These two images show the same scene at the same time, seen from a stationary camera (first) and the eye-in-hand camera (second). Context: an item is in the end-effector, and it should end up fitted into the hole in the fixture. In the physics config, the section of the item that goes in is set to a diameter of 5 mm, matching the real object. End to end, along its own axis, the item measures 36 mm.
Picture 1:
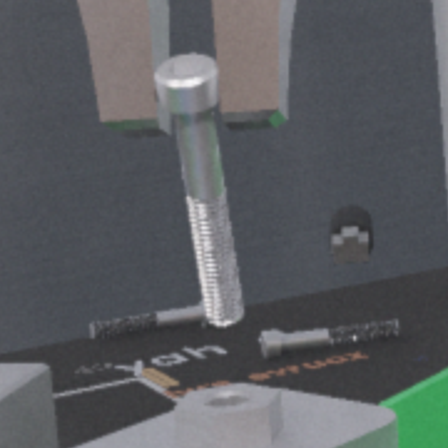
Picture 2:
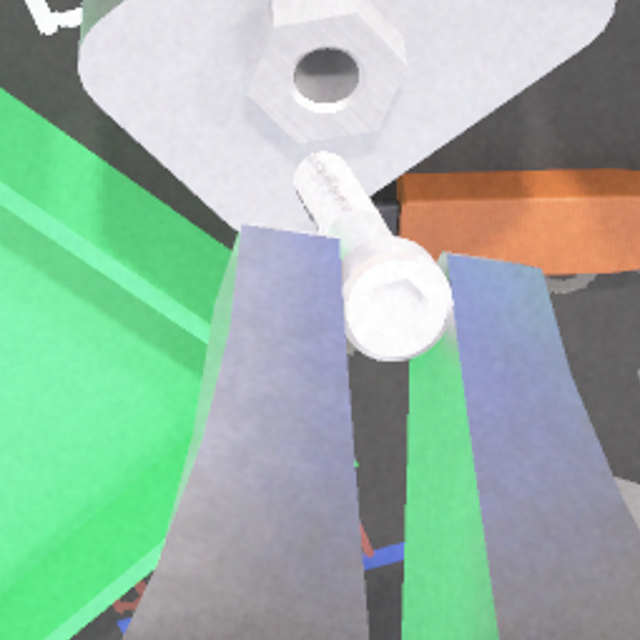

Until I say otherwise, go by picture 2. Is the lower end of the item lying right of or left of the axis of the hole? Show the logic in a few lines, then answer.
Tip at x=322, y=180, hole at x=327, y=79
Gap along the axis ≈ 10.1 mm
Pushed straight in, it lands at x=315, y=113
Its miss has a component of 14.7 px left
Scale that way ≈ 11.45 px/mm
Offset = 14.7 / 11.45 = 1.3 mm
Final answer: Left
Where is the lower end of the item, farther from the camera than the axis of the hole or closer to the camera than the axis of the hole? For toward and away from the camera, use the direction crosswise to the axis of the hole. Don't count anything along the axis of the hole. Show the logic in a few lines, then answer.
Picture 2: tip at x=322, y=180, hole at x=327, y=79
Picture 1: tip at x=225, y=315, hole at x=227, y=398
Let g be the gap along the axis, d the offset away from picture 2's camera, and s the offset to the right in picture 2
s ≈ -1.3 mm
In picture 2 it looks 8.3 mm out along the axis: 0.54 g + 0.84 d + 0.01 s = 8.3
In picture 1 it looks 10.7 mm out along the axis: 0.96 g + 0.27 d - 0.05 s = 10.7
Solving: g = 10.1 mm, d = 3.4 mm
Final answer: Farther
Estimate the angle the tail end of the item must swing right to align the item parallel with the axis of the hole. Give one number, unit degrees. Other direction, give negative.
-7
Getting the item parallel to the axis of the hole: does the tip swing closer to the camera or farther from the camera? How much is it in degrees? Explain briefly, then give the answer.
Tip at x=322, y=180
30 mm back along its center line: x=381, y=281
If it were straight, that would be at x=346, y=421
The difference has a component of 114.9 px closer to the camera
At about 10.82 px/mm, that's 114.9 / 10.82 = 10.6 mm
Its tail end leans asin(10.6 / 30) = 21° that way, so its tip points farther from the camera
Final answer: Closer, 21°
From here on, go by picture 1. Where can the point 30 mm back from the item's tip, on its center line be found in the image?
x=193, y=113
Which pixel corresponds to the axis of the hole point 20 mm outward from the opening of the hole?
x=213, y=246
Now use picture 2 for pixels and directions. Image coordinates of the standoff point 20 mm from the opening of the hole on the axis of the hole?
x=342, y=215
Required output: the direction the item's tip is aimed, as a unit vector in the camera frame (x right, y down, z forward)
[-0.14, -0.23, 0.96]
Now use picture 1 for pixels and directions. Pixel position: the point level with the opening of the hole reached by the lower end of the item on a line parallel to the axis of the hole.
x=232, y=390
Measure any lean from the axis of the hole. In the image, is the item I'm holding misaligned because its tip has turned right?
Yes
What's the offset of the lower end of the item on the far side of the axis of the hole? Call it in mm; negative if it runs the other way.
3.6
